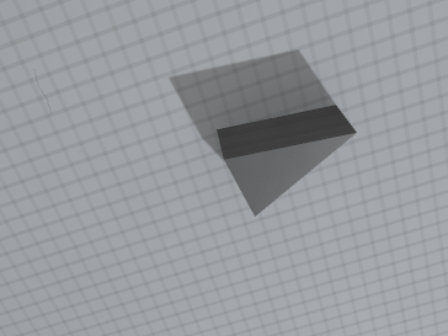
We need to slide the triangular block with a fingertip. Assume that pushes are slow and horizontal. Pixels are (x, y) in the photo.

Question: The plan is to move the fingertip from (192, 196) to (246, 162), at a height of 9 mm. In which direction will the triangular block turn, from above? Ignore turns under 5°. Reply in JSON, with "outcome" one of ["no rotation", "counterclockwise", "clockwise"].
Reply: {"outcome": "no rotation"}
